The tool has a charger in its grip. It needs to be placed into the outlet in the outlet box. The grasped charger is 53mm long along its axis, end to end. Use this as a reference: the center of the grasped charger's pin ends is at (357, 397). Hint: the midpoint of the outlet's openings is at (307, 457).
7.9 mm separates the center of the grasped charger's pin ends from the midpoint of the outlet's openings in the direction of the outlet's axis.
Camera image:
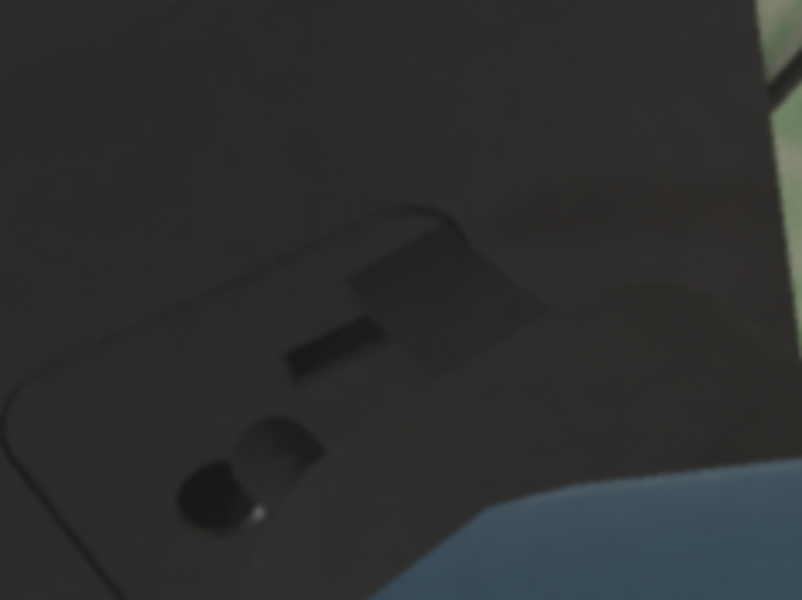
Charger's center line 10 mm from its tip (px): (446, 482)
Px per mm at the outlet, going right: 15.8
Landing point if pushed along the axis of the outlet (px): (307, 326)
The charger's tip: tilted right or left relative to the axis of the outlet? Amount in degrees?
Left, 7°
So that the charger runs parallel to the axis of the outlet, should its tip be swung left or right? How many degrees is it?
Right, 7°
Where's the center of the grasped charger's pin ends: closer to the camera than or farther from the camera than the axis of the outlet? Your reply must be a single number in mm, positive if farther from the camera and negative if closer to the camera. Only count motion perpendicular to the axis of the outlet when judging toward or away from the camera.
-8
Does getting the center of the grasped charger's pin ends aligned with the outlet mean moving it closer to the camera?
No
